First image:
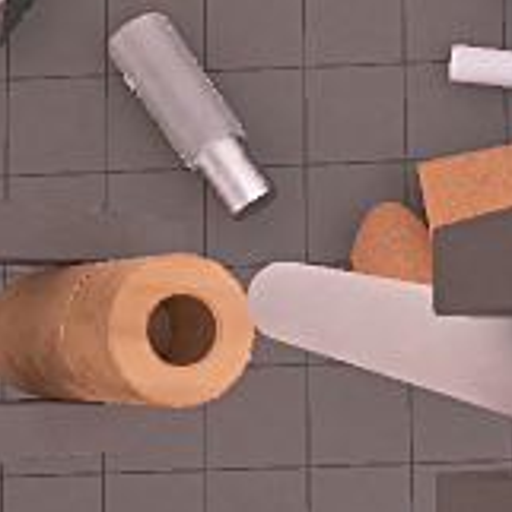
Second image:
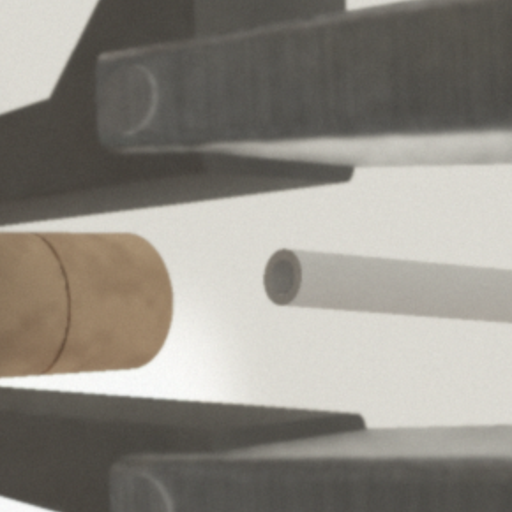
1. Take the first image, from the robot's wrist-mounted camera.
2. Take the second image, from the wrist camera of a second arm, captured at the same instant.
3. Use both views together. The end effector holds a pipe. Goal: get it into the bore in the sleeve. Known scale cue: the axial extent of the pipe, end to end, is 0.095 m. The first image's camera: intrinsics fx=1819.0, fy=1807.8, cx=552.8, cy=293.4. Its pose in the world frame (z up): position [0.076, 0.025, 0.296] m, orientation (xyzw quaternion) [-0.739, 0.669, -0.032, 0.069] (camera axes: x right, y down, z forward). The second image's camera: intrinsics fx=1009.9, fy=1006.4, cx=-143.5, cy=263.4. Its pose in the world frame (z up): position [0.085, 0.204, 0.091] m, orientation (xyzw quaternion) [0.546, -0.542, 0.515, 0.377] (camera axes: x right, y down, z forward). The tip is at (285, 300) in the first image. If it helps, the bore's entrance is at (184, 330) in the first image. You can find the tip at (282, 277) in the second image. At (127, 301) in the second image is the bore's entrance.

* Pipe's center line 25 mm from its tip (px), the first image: (363, 320)
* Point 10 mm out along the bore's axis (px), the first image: (220, 329)
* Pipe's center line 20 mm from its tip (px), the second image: (405, 287)
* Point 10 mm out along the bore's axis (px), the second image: (190, 299)
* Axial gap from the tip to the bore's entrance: 26.1 mm
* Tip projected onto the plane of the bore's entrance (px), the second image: (126, 280)
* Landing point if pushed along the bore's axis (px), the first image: (184, 306)
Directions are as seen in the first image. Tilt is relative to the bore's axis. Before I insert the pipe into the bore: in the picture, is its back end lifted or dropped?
Dropped
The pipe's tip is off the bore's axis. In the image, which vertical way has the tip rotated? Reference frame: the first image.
Up
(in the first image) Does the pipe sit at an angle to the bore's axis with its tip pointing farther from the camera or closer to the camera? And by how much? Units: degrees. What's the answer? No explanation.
9.9 deg farther
